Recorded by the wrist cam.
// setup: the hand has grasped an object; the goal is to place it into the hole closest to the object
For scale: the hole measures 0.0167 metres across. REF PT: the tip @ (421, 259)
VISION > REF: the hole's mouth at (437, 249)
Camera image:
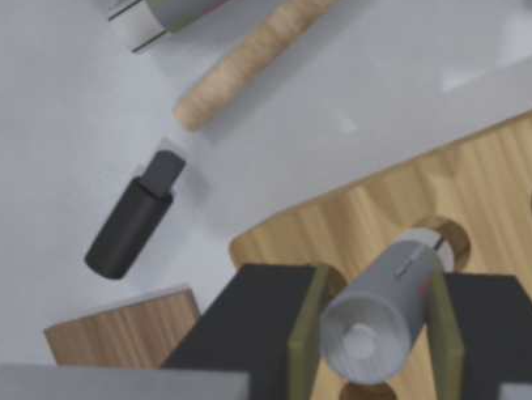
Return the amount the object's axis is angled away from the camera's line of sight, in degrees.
17 degrees
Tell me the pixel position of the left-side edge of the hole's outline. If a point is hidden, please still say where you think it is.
(404, 248)
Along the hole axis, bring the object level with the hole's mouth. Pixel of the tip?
(429, 235)
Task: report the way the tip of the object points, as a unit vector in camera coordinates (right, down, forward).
[0.22, -0.23, 0.95]
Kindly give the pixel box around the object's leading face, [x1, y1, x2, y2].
[388, 227, 453, 291]
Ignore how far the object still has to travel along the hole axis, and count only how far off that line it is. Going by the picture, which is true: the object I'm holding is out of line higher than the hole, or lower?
higher
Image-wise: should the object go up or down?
Down
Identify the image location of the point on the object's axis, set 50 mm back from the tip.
(361, 339)
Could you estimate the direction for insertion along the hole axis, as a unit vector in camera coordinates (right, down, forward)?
[0.13, -0.24, 0.96]
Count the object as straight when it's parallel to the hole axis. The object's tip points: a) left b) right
b
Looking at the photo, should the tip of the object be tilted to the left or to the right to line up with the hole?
To the left.
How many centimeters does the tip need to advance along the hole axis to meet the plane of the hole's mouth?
Unclear when looking along the axis: probably 1.10 to 2.90 cm. A side view would settle it.
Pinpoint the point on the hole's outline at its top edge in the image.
(438, 217)
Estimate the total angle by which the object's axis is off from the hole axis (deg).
5 degrees
